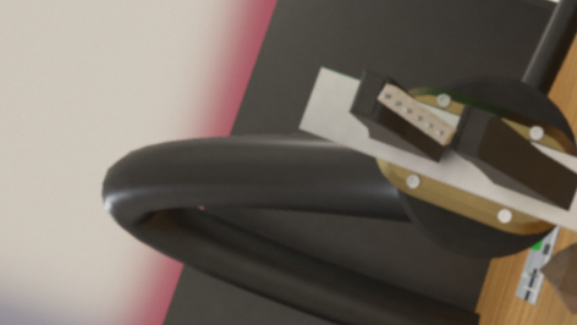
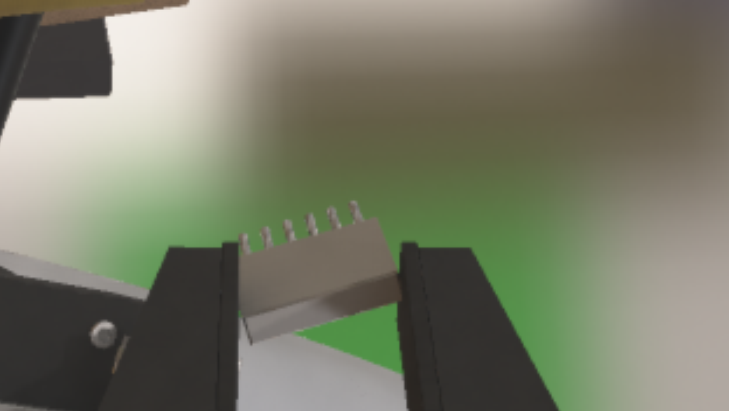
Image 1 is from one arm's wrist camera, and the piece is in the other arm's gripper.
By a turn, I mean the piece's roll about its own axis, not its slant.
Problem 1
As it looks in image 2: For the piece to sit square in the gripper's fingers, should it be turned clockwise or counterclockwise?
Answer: clockwise
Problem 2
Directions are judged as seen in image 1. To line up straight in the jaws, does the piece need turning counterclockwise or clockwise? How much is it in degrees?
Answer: 15° counterclockwise
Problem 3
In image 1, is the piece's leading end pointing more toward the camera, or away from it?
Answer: toward
